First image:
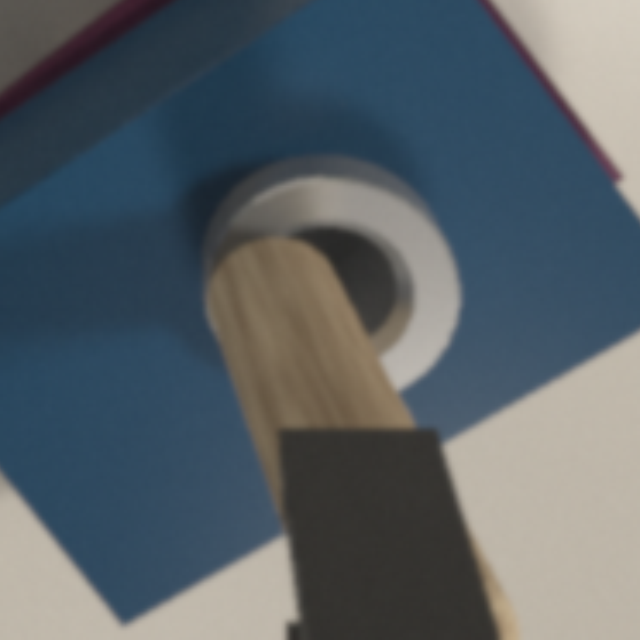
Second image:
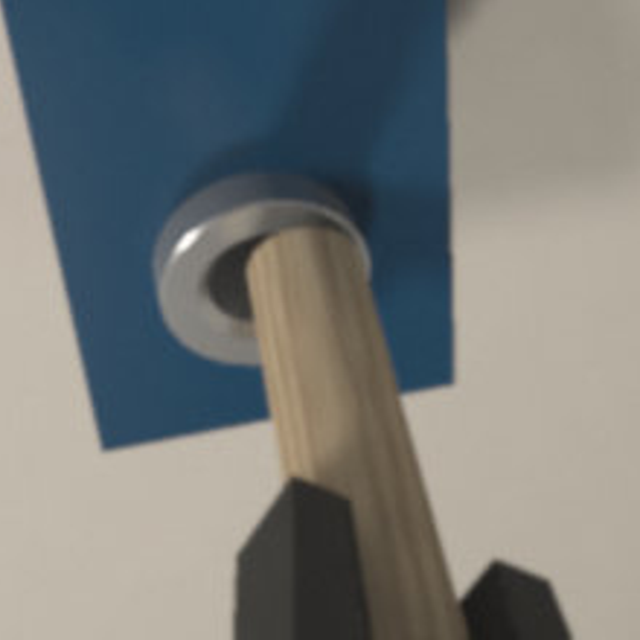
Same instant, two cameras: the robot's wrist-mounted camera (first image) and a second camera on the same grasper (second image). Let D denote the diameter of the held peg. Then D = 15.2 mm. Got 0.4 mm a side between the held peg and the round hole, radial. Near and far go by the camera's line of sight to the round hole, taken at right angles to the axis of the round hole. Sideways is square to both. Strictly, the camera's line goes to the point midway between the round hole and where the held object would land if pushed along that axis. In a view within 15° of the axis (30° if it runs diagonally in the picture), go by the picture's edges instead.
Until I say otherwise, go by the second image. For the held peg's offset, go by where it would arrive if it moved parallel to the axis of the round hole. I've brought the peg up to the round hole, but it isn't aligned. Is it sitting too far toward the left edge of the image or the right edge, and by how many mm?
The right edge, 6 mm
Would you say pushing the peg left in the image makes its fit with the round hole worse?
No
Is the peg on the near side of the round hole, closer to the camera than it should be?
Yes
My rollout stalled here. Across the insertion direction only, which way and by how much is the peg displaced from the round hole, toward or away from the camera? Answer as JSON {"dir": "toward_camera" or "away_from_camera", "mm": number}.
{"dir": "toward_camera", "mm": 4}
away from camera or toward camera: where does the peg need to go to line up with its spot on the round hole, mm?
away from camera, 4 mm
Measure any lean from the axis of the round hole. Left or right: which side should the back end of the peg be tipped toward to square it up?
Right
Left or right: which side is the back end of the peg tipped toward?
Left
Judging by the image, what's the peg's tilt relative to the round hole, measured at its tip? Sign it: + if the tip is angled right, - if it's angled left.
7°
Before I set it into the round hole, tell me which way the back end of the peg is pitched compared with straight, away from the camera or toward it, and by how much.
Away from the camera by 4°
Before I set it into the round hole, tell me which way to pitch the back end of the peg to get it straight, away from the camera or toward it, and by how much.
Toward the camera by 4°
